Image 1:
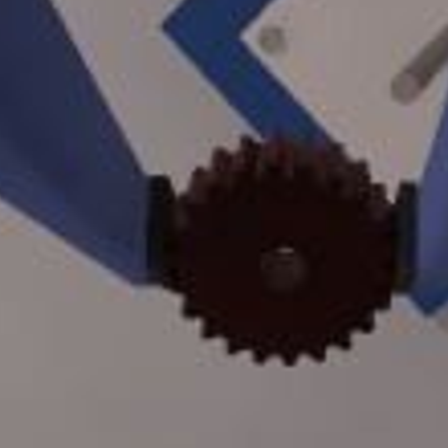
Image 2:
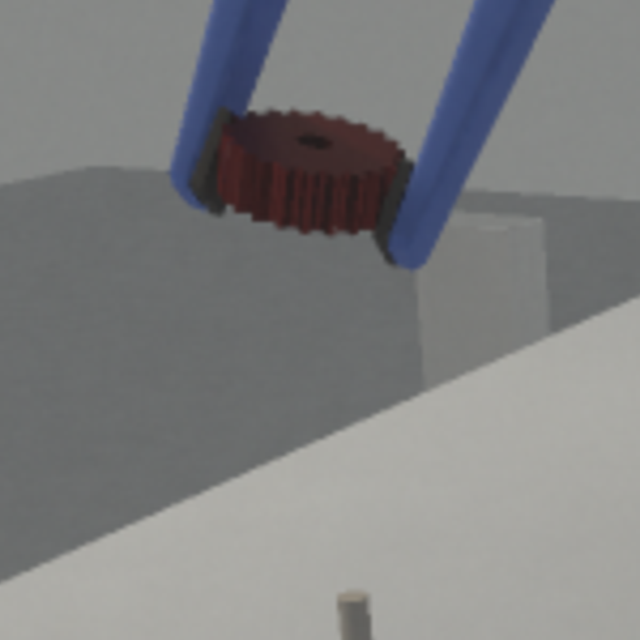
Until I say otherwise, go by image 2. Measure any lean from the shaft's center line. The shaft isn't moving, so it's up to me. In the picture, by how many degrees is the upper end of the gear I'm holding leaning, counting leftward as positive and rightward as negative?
-10.7°
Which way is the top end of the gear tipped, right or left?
It's tipped right.
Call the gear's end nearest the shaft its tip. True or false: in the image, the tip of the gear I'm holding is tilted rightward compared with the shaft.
False
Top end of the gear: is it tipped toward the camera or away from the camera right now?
toward
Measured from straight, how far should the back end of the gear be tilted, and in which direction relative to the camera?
12.8°, away from the camera
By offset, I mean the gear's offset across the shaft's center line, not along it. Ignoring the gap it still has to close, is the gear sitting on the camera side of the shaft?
Yes
